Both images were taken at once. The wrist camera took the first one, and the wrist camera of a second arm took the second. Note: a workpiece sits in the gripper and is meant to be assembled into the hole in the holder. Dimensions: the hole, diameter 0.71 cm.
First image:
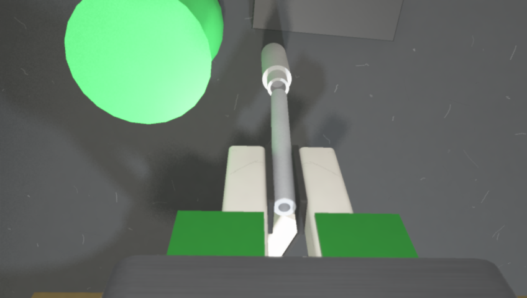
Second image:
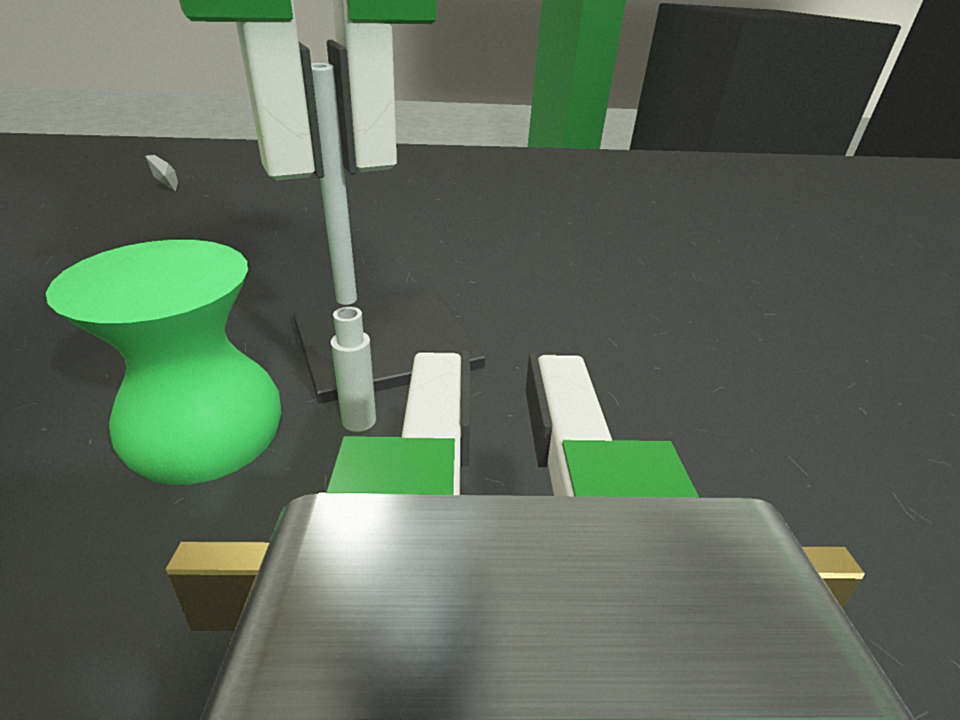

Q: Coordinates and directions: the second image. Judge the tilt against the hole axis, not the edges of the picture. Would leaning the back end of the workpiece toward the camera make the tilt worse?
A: Yes

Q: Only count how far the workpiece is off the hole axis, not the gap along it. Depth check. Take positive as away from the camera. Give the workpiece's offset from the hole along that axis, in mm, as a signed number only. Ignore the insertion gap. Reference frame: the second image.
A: -1.0
